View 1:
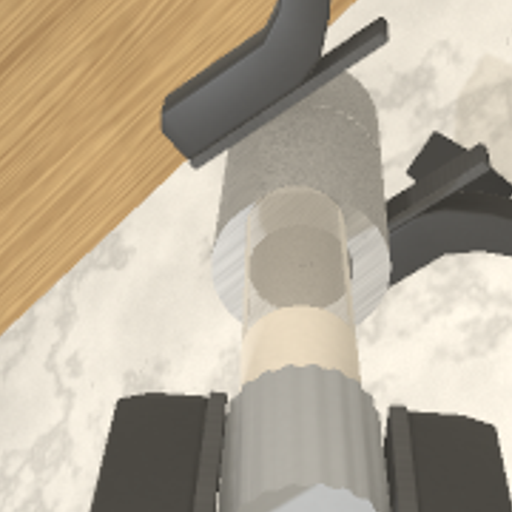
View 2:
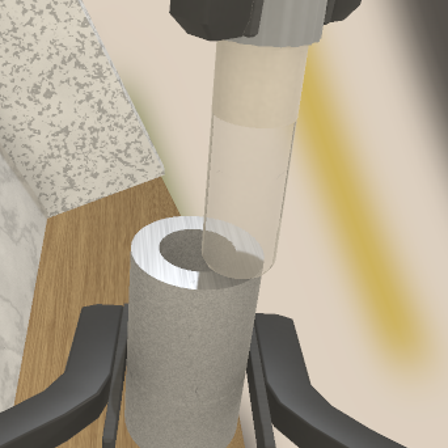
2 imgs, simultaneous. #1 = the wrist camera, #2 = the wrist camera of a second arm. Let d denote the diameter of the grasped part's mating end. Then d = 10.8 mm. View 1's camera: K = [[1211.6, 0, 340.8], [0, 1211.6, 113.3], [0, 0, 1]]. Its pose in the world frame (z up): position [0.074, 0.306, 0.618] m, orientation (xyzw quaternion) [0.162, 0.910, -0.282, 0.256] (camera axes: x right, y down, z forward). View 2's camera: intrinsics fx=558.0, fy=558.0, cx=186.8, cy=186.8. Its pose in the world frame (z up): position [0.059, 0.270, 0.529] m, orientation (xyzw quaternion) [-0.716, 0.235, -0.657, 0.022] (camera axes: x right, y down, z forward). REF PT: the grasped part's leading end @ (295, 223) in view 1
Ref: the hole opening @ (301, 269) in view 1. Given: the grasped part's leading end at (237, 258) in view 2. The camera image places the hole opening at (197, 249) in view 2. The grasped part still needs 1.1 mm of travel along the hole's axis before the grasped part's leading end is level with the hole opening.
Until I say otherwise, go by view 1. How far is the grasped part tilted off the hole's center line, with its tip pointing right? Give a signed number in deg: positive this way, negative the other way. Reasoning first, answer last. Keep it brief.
Tip at (295, 223)
30 mm back along its center line: (301, 405)
If it were straight, that would be at (288, 404)
The difference has a component of 12.9 px right
At about 11.36 px/mm, that's 12.9 / 11.36 = 1.1 mm
Its tail end leans asin(1.1 / 30) = 2° that way, so its tip points left
=> -2

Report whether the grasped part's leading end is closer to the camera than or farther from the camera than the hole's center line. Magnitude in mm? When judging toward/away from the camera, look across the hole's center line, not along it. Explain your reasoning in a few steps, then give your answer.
View 1: tip at (295, 223), hole at (301, 269)
View 2: tip at (237, 258), hole at (197, 249)
Let g be the gap along the axis, d the offset away from view 1's camera, and s the offset to the right in view 1
s ≈ -0.8 mm
In view 1 it looks -5.0 mm out along the axis: 0.56 g + 0.83 d = -5.0
In view 2 it looks -0.8 mm out along the axis: 0.84 g + 0.31 d - 0.44 s = -0.8
Solving: g = 1.1 mm, d = -6.8 mm
=> Closer, 6.8 mm

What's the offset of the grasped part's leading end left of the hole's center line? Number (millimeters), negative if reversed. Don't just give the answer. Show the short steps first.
Tip at (295, 223), hole at (301, 269)
Gap along the axis ≈ 1.1 mm
Pushed straight in, it lands at (295, 218)
Its miss has a component of 7.0 px left
Scale that way ≈ 8.91 px/mm
Offset = 7.0 / 8.91 = 0.8 mm
=> 0.8
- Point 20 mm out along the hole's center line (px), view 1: (297, 383)
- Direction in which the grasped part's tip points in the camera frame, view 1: [-0.05, -0.45, 0.89]
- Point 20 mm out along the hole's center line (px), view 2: (210, 126)
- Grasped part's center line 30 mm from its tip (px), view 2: (260, 55)
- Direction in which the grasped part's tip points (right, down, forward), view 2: [-0.05, 0.88, 0.47]
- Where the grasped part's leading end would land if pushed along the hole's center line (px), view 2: (236, 265)
